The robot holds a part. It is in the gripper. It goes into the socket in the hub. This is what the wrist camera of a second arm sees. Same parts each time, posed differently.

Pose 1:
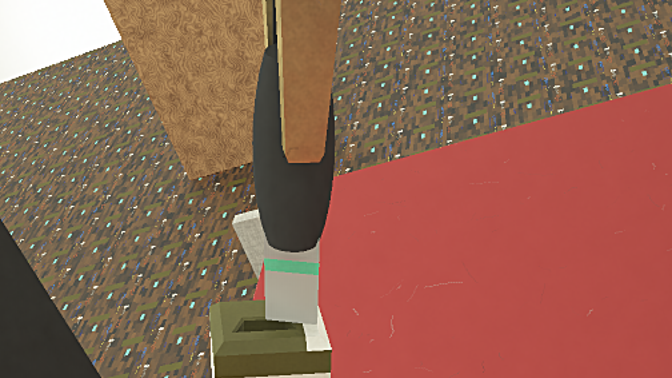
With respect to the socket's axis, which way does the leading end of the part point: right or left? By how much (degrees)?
0°
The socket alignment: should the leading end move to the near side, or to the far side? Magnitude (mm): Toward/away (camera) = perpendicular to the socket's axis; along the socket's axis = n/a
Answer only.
1 mm to the near side
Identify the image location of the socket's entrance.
(265, 323)
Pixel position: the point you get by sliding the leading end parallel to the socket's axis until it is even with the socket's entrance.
(292, 320)

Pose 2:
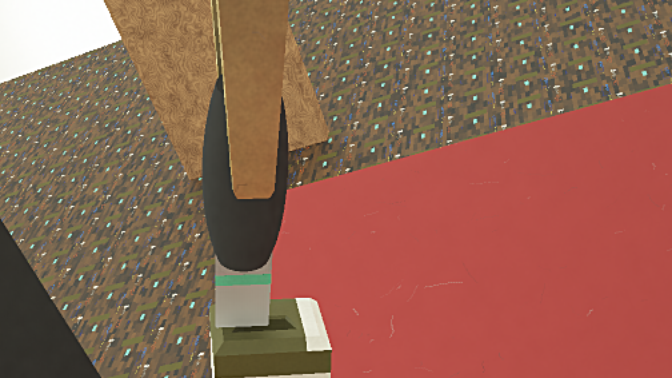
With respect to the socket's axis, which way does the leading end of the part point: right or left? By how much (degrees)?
2° left
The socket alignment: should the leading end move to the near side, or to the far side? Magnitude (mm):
0 mm
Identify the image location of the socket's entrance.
(265, 323)
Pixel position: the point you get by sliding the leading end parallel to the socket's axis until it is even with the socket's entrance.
(241, 324)

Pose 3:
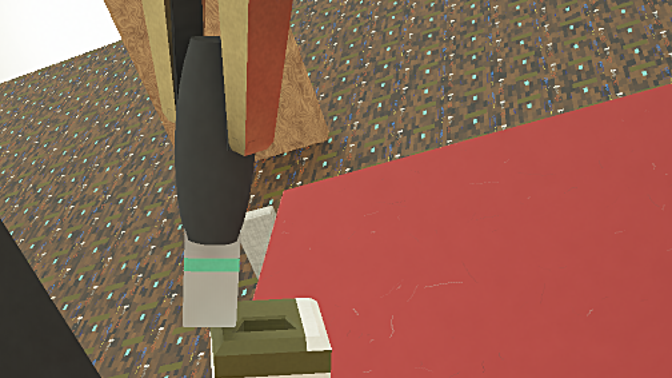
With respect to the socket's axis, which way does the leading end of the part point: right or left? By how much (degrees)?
4° left
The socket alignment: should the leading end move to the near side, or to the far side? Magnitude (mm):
2 mm to the far side
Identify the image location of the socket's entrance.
(265, 323)
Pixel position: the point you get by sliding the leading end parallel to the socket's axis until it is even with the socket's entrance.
(208, 328)
